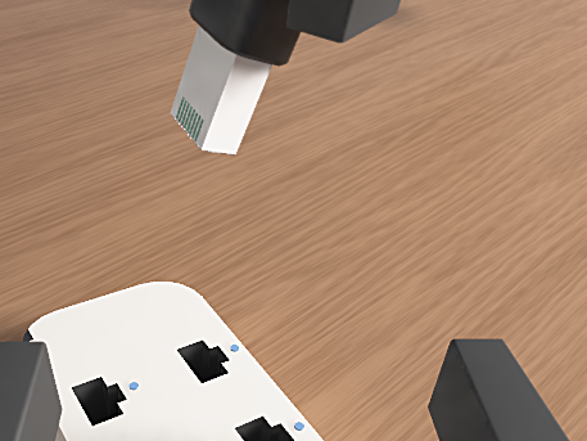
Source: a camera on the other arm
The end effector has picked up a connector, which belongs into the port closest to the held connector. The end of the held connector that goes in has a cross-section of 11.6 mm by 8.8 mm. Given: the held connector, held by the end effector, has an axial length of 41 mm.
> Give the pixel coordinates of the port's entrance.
x=202, y=361
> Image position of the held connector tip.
x=201, y=134
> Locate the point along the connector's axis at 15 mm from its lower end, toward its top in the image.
x=236, y=39
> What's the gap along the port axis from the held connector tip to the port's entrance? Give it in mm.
53 mm
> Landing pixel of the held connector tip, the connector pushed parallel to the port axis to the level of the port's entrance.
x=196, y=363
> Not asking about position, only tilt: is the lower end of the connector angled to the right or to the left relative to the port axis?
left
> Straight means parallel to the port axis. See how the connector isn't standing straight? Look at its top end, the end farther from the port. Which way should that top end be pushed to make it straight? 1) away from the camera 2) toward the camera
2
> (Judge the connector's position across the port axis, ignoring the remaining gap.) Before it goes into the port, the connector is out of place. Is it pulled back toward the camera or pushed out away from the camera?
Pulled back
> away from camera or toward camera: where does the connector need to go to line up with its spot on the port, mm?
away from camera, 1 mm
